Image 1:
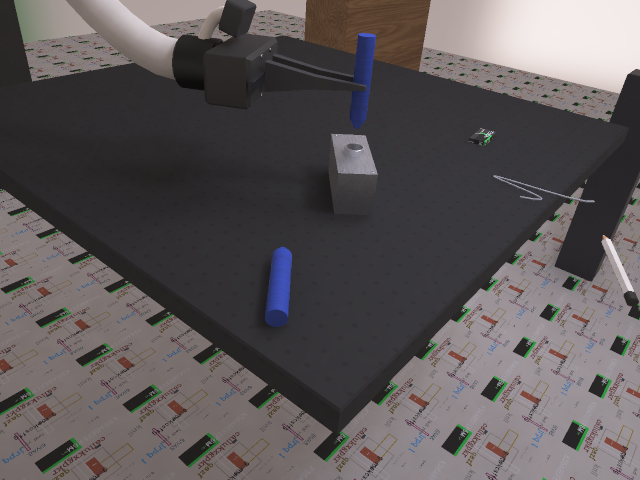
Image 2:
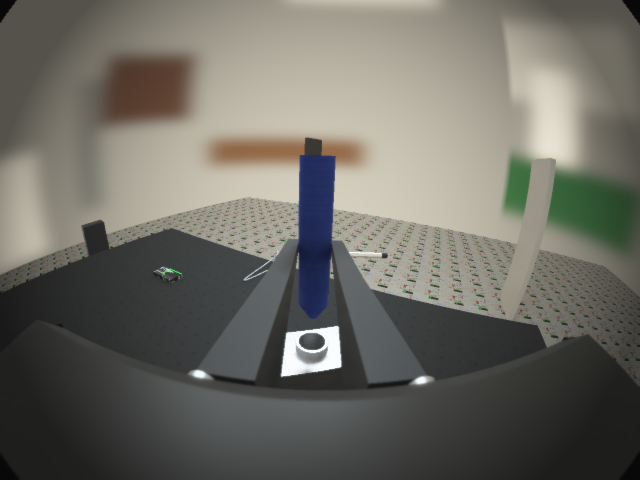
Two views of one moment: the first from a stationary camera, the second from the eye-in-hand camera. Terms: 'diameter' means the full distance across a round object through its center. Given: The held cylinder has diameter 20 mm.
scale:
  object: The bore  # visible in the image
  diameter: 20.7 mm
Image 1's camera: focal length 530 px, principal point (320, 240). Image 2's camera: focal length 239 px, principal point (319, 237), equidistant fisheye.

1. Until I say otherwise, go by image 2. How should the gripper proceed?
It's lined up and straight, so guide it straight in.
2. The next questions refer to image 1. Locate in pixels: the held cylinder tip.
(356, 128)
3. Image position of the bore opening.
(354, 146)
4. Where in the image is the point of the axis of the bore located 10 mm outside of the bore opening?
(355, 139)
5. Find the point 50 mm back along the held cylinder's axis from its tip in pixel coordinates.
(361, 86)
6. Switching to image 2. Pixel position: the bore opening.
(312, 341)
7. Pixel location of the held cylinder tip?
(313, 316)
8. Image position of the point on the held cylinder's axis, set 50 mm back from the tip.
(314, 250)
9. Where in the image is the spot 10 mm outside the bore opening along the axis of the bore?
(312, 331)
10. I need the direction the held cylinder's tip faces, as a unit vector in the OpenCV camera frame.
[-0.03, 0.94, 0.33]
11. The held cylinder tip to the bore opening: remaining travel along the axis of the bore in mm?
24 mm
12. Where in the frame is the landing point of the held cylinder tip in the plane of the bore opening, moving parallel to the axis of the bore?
(312, 340)
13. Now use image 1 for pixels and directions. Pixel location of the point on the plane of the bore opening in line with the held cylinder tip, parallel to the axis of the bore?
(354, 146)
